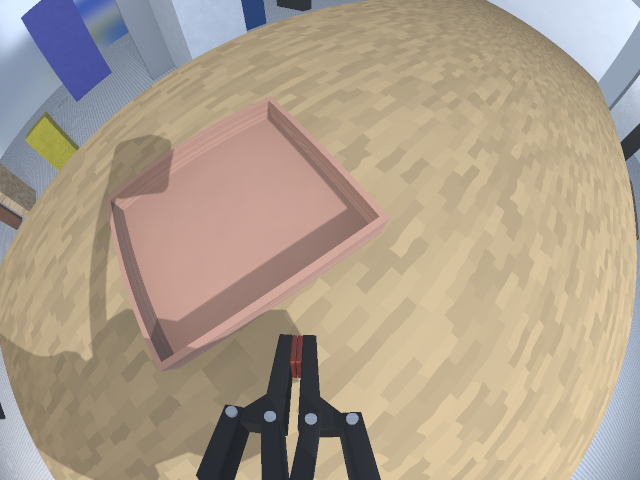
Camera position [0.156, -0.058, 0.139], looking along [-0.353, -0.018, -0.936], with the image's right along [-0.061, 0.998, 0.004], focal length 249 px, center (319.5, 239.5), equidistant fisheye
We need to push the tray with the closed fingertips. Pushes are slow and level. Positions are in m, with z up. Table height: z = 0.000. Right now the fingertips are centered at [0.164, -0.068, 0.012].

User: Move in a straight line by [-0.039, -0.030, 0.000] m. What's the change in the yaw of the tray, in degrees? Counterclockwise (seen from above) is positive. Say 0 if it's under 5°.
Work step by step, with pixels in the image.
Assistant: The push goes from [298, 344] to [250, 264].
In the image, it goes mostly up.
The center of mass is at [222, 214]. Projected to the push's height, it's at [218, 210].
The push's line passes through the center of mass.
Pushing up, through the center of mass, slides it with almost no turn.
Answer: 0
